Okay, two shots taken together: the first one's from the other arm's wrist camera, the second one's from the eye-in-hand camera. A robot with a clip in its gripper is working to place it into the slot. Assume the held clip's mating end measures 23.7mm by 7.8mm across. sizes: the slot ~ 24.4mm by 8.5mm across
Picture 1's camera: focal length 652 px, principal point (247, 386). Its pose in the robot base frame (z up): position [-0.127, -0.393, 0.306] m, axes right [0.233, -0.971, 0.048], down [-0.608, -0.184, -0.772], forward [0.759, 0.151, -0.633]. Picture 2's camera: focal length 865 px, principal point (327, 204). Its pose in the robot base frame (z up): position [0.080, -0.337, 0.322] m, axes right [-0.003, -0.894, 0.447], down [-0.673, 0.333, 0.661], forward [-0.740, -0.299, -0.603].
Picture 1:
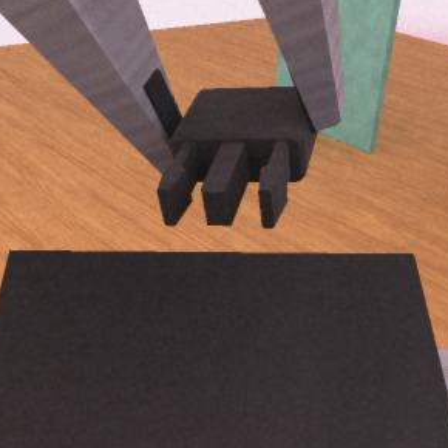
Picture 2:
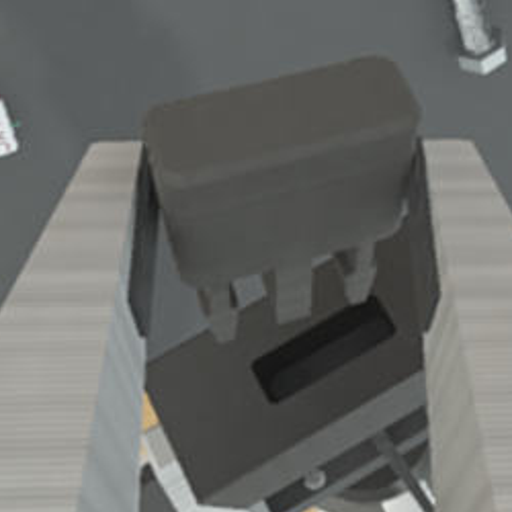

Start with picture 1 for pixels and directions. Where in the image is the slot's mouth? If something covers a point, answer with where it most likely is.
(221, 305)
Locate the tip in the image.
(215, 209)
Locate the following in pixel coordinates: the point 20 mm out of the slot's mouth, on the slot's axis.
(221, 218)
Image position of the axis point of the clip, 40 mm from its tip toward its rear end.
(258, 110)
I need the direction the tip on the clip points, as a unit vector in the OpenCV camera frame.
[-0.20, 0.73, -0.66]
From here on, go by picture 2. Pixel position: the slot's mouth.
(323, 348)
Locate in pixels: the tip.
(285, 297)
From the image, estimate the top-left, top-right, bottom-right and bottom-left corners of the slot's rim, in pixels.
(247, 363), (373, 290), (399, 333), (271, 408)
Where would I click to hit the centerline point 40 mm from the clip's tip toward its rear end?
(283, 114)
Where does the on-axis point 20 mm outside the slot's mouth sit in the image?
(306, 321)
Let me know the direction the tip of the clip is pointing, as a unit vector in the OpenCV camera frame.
[-0.04, 0.55, 0.83]
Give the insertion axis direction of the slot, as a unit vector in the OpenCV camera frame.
[0.11, 0.35, 0.93]
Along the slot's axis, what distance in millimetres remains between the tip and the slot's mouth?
25.9 mm
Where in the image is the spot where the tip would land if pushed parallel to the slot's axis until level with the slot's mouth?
(310, 335)
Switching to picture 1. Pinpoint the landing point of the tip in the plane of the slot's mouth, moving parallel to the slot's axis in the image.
(215, 317)
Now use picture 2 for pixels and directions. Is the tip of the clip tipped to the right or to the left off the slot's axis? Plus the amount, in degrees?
Left, 8°
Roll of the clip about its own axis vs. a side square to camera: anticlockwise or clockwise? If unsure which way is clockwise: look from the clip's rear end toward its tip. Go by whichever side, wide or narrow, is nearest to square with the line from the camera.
Anticlockwise
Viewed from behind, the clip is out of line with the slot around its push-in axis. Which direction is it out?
Clockwise
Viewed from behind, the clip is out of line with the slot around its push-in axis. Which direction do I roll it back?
Counterclockwise
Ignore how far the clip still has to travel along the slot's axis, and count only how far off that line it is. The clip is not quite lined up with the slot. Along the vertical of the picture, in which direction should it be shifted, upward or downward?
Downward
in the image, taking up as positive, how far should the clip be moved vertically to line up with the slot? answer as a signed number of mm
-2.1 mm
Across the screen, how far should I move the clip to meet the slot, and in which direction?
2.3 mm to the right
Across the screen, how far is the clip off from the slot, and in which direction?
2.3 mm to the left
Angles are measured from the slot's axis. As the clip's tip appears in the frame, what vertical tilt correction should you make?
Tip tilted up
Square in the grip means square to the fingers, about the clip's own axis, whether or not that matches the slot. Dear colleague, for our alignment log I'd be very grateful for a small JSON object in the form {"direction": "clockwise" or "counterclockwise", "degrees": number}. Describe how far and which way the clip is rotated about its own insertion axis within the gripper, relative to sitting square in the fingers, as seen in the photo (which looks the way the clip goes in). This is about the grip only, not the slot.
{"direction": "counterclockwise", "degrees": 17}
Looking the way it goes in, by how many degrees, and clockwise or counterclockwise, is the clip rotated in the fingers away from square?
It's rotated 17° counterclockwise away from square.
